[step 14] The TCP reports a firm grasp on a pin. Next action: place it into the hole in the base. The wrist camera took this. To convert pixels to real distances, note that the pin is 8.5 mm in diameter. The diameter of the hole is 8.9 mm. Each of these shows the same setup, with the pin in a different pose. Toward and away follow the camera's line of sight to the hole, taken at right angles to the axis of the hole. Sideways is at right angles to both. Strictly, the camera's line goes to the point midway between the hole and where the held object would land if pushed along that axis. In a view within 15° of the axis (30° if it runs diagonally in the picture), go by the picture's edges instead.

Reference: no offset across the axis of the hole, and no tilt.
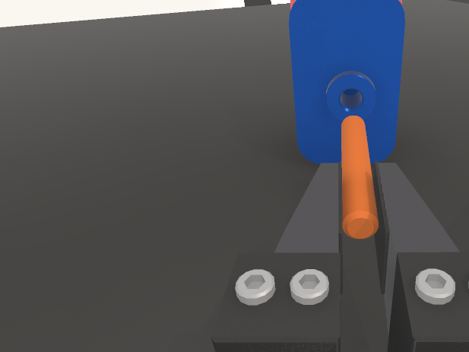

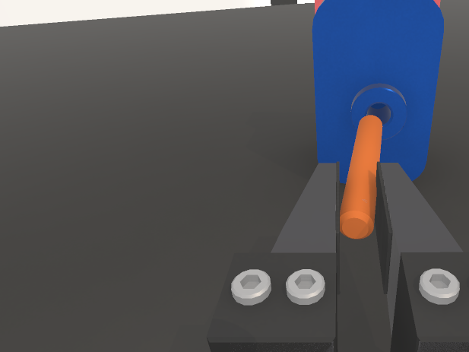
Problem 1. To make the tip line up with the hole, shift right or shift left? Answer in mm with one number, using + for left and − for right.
-3.1
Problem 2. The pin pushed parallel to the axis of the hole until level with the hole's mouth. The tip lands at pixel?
[370, 117]
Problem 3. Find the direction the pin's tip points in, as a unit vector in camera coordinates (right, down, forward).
[0.13, -0.54, 0.83]
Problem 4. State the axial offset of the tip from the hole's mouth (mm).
7.2

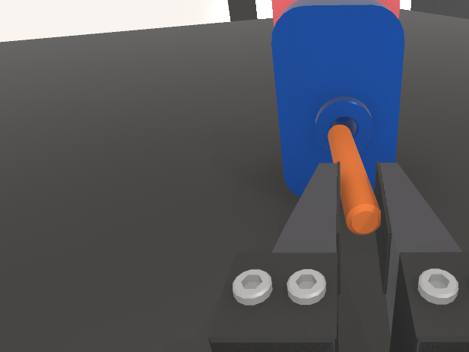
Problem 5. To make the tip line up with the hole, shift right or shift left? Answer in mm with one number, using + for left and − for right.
-2.1
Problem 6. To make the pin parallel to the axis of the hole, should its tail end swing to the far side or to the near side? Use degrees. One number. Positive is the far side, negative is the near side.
3
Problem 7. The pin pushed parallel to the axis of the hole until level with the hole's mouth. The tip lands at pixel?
[339, 133]
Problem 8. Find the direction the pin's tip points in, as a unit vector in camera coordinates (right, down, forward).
[-0.10, -0.46, 0.88]
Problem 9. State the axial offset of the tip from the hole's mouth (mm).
1.5

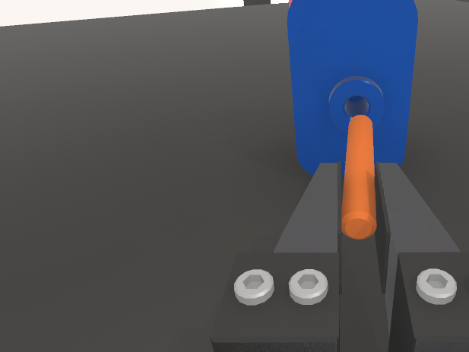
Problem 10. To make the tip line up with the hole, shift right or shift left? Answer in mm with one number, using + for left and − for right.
0.7
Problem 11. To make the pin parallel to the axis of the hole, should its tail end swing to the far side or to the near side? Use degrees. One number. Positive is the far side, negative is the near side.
0
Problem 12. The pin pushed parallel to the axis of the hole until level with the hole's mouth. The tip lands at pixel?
[359, 115]
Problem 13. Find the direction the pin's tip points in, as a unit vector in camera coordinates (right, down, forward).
[0.06, -0.54, 0.84]
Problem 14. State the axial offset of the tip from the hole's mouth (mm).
8.5

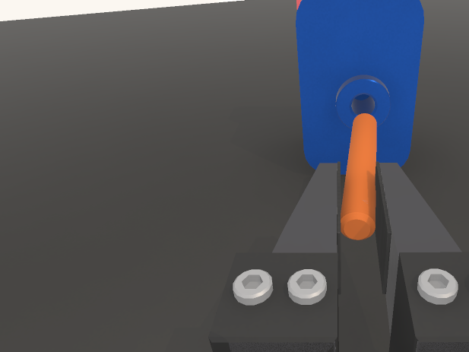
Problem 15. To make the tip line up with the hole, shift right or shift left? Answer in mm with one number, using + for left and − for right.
-0.3
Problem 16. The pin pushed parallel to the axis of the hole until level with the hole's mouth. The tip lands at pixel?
[363, 110]
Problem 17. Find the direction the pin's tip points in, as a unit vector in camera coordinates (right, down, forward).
[0.09, -0.55, 0.83]
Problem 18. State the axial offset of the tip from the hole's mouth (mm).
11.9

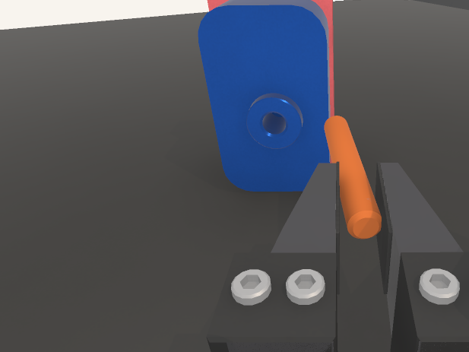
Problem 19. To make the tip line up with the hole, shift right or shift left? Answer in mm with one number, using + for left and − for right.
22.2
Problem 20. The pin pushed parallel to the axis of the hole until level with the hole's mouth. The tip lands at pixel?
[335, 117]
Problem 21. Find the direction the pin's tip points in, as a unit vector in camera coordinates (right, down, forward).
[-0.13, -0.53, 0.84]
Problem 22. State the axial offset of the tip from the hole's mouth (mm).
7.5

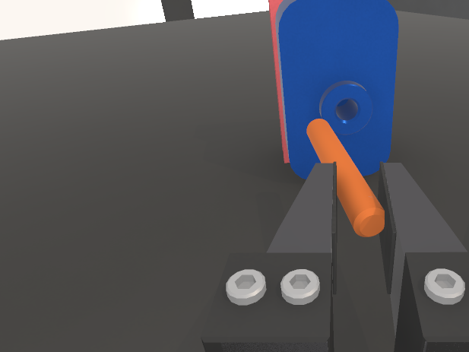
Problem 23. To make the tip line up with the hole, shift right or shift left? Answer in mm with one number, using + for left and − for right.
-13.0
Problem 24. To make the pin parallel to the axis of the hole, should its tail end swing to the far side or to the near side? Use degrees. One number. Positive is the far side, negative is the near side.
-2
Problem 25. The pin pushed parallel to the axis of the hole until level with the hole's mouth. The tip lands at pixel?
[312, 113]
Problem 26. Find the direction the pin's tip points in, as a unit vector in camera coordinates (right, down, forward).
[-0.26, -0.50, 0.82]
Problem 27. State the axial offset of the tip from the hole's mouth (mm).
15.3
